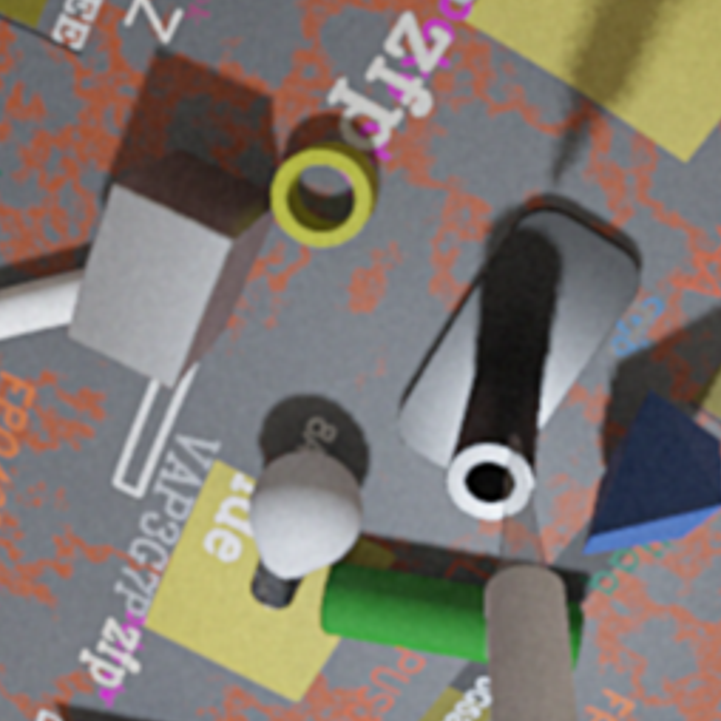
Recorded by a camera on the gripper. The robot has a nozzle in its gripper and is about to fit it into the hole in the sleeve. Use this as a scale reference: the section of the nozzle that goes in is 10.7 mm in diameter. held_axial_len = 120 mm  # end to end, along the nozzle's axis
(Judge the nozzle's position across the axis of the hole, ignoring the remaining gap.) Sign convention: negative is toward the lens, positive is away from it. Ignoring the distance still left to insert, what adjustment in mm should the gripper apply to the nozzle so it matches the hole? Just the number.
15
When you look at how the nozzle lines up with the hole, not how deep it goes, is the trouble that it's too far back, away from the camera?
No
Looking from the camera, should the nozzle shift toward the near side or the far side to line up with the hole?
Far side
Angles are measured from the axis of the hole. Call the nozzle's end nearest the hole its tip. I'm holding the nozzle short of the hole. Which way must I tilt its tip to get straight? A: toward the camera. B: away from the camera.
B
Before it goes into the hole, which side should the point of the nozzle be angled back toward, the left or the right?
It should be angled back toward the right.
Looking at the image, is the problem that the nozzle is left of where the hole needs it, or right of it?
It's right of it.
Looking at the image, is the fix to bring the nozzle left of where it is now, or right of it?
The fix is to bring it left.
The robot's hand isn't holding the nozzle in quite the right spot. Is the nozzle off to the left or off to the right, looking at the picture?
It's off to the right.
